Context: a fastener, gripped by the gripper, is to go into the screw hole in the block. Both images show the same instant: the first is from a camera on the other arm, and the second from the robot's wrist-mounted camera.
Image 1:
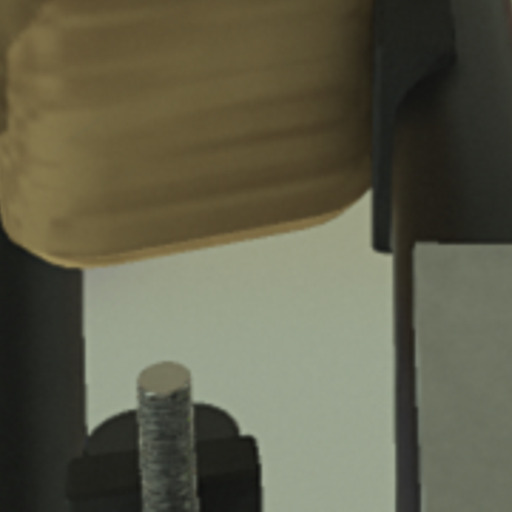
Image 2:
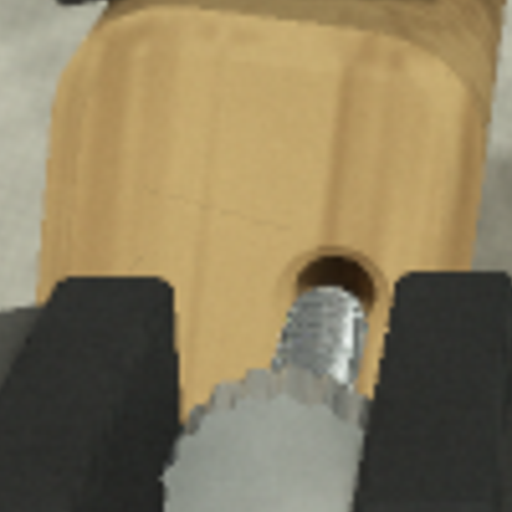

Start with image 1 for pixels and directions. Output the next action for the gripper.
Move the fastener 4.7 mm to the right and 1.6 mm further from the camera. Then slide it straight in.
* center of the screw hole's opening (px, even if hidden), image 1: (209, 210)
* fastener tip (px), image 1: (163, 376)
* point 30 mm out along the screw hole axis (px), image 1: (222, 502)
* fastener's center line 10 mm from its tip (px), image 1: (168, 473)
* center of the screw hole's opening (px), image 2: (333, 300)
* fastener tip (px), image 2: (327, 324)
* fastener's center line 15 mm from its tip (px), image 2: (297, 435)
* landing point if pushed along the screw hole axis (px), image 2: (351, 231)
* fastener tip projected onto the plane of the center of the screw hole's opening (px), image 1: (156, 223)
